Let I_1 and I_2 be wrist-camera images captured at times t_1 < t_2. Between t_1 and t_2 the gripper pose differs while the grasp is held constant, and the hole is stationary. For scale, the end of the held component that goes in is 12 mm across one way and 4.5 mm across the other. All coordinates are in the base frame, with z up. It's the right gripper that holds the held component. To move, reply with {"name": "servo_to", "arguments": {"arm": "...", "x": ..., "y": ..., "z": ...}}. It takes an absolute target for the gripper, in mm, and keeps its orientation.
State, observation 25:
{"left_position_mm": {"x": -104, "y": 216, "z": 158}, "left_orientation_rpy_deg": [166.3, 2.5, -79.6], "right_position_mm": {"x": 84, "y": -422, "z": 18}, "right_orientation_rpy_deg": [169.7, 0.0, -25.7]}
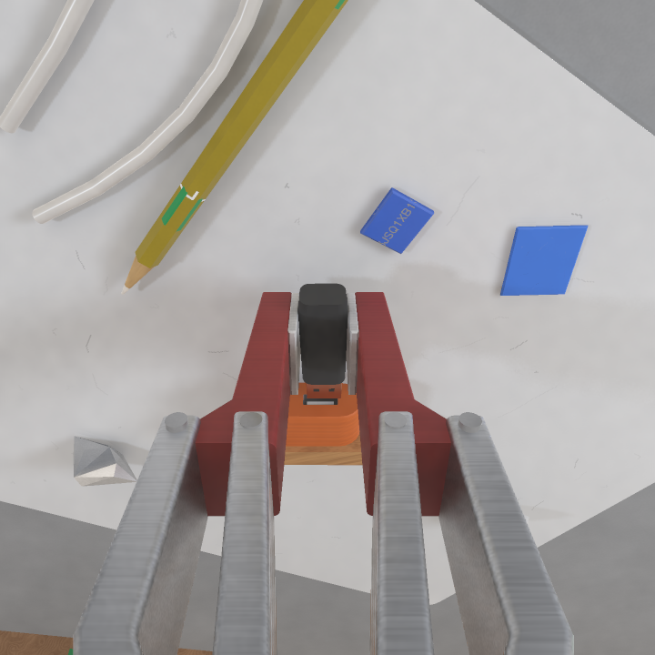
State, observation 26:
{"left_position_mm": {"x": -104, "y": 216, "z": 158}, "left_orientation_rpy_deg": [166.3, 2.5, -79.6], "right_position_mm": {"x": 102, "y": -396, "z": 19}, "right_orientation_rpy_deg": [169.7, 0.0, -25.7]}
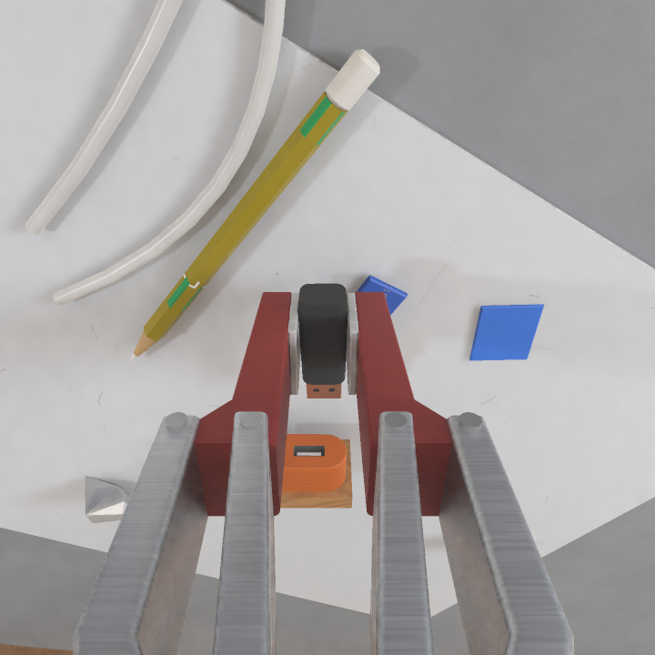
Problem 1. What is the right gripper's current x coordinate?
102
